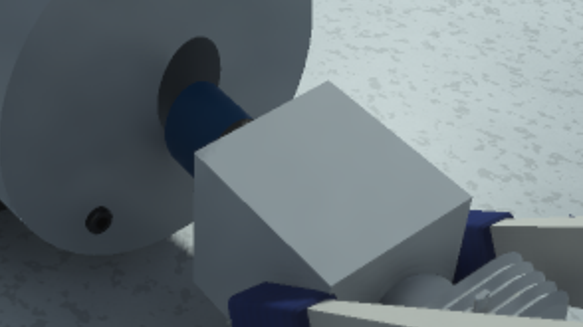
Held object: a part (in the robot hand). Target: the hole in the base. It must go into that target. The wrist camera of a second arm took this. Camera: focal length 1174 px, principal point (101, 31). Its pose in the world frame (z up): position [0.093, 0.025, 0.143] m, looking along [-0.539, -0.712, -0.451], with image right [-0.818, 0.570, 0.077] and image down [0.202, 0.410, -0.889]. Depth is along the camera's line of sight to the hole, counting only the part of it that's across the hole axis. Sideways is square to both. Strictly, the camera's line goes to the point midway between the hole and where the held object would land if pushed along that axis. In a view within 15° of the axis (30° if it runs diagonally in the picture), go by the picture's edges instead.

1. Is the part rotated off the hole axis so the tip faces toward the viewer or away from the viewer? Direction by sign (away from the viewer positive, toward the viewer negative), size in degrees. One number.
-5
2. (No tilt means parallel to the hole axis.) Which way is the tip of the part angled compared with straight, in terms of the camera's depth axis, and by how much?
Toward the camera, 5°
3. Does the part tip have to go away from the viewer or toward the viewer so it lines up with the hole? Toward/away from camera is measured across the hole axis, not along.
Toward
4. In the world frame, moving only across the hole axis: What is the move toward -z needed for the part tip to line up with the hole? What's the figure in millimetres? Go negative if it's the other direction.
-6.3
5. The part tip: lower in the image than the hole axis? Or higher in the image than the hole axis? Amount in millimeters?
Lower, 4.5 mm
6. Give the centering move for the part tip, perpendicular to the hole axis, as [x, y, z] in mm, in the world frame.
[0.5, 0.0, 6.3]
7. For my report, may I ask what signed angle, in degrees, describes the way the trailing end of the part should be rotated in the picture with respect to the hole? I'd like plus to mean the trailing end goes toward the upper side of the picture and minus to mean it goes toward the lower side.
+6°
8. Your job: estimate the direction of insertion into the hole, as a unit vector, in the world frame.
[0.00, -1.00, 0.00]
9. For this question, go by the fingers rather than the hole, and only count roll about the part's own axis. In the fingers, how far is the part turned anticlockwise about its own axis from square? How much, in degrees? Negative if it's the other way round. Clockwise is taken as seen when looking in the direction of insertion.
14
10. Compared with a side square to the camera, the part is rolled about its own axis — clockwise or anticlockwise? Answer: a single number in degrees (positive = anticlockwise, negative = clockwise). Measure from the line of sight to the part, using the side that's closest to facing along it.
-31
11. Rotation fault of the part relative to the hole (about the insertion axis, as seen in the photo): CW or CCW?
CCW
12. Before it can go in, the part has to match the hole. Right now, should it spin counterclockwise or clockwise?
clockwise
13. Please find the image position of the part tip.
(192, 119)
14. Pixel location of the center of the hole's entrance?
(189, 87)
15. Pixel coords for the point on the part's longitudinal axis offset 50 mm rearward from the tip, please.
(384, 301)
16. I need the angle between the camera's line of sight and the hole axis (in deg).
50°
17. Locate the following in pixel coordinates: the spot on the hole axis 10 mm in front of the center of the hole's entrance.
(224, 112)
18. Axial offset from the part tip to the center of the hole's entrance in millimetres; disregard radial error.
1.3 mm
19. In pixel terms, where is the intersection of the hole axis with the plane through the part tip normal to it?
(194, 90)
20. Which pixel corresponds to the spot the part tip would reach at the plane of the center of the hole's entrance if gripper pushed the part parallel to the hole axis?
(187, 116)
